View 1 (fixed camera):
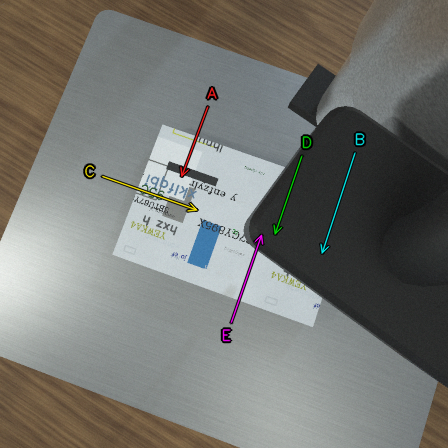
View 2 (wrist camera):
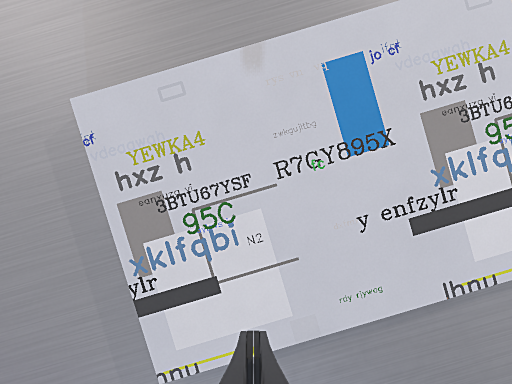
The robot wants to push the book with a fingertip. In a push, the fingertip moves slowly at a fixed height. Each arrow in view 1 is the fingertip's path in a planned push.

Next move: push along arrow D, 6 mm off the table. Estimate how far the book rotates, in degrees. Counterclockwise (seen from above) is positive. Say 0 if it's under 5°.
-25
